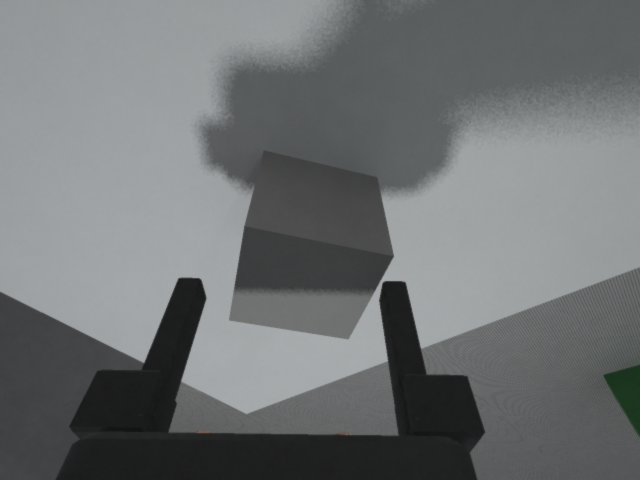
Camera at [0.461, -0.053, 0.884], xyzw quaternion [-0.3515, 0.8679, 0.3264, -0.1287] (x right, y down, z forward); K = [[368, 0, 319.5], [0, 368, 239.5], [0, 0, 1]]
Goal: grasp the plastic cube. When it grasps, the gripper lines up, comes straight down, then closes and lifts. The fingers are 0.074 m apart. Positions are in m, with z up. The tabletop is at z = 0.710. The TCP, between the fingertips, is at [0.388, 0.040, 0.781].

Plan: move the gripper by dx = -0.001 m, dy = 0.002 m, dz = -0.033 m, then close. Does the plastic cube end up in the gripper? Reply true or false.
false

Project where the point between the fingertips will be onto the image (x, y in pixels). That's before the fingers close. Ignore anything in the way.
[296, 239]
